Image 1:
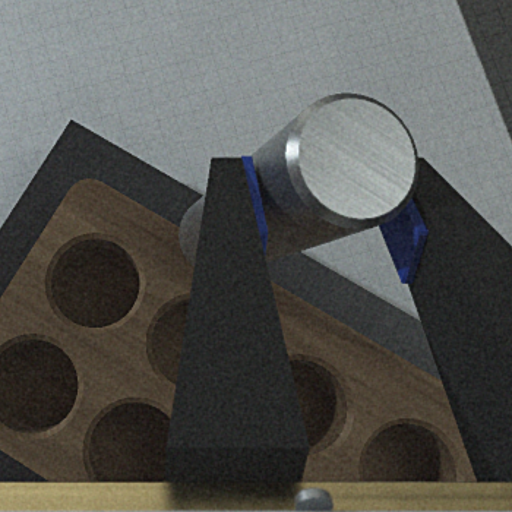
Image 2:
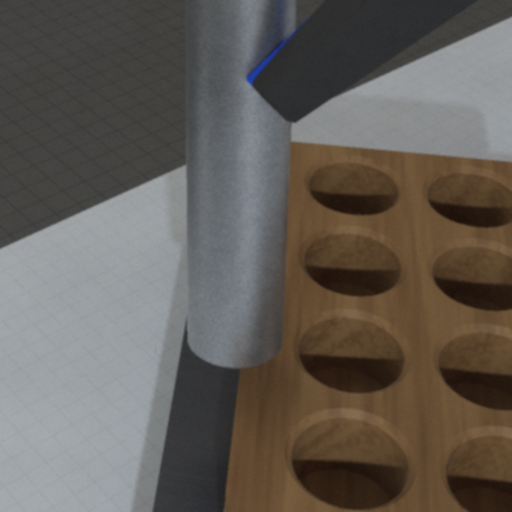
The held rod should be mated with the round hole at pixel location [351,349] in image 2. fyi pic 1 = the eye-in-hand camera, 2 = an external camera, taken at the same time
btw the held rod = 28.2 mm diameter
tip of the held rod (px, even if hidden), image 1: [216, 236]
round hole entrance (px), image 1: [196, 343]
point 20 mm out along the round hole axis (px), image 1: [201, 342]
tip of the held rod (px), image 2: [235, 343]
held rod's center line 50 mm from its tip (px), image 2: [237, 196]
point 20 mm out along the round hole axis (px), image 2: [359, 301]
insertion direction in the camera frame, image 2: [-0.01, 0.80, 0.60]
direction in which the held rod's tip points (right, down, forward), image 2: [0.02, 0.88, 0.47]
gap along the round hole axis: 10 mm
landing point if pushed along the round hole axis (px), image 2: [233, 366]
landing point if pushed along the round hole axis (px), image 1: [214, 241]
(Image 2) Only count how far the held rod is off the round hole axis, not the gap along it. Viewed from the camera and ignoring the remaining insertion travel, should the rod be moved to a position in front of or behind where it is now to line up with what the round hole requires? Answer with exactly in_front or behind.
behind
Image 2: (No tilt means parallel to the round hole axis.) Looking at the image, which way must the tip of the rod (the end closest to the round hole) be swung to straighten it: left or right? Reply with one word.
left
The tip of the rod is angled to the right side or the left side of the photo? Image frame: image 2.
It is angled to the right side.
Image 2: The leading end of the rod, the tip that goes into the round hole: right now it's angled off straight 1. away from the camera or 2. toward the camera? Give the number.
2
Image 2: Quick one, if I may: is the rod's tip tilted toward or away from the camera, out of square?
Toward
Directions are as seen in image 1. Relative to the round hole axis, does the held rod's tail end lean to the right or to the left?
right
